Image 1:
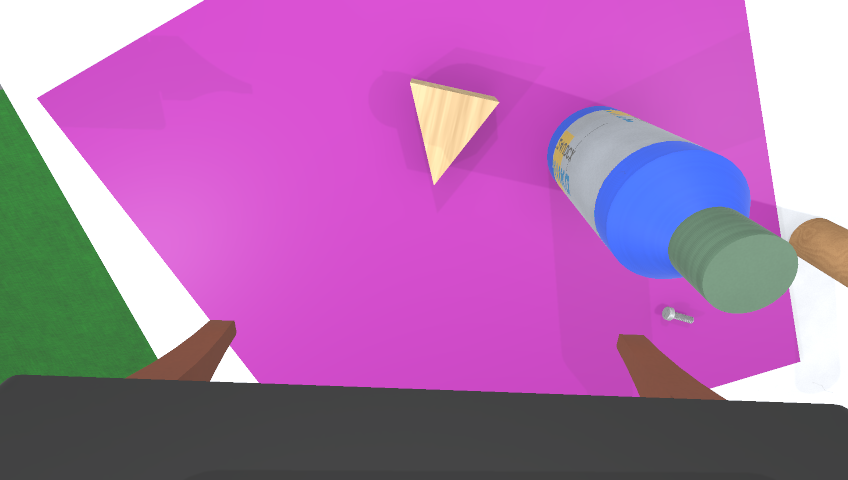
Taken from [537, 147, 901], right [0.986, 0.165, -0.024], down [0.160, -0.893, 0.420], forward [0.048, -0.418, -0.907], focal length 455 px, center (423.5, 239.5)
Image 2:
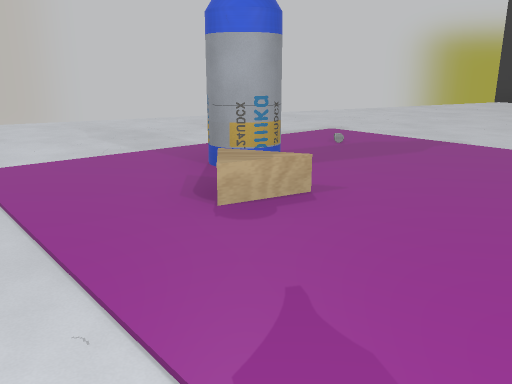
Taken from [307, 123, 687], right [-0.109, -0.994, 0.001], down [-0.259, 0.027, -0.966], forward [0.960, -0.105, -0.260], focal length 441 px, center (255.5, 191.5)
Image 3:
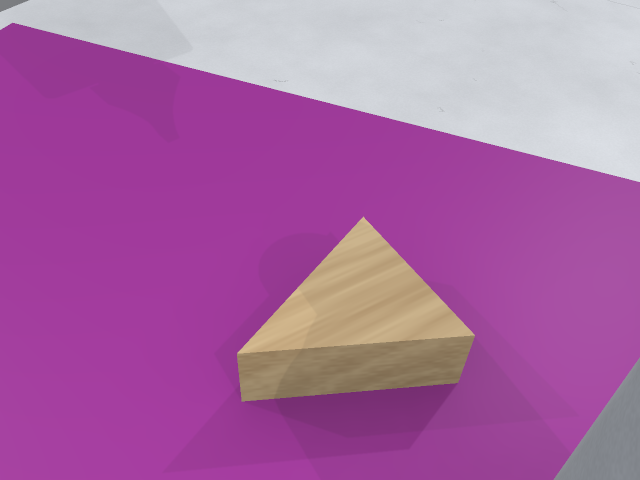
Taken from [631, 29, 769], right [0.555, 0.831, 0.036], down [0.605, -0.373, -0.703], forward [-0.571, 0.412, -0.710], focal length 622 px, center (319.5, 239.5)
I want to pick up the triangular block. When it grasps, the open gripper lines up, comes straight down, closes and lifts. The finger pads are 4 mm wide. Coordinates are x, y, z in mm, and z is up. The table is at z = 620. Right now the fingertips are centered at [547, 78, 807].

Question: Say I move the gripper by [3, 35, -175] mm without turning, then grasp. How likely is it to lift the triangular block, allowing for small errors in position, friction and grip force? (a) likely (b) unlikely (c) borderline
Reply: a

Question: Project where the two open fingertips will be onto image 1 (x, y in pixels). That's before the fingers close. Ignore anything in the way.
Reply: [363, 95] and [532, 100]

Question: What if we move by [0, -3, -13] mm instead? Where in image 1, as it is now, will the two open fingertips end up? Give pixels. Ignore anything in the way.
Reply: [253, 309] and [597, 321]

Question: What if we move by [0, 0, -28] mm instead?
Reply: [271, 273] and [584, 283]

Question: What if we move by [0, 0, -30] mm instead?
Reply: [273, 269] and [582, 279]

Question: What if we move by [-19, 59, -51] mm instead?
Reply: [238, 54] and [560, 63]
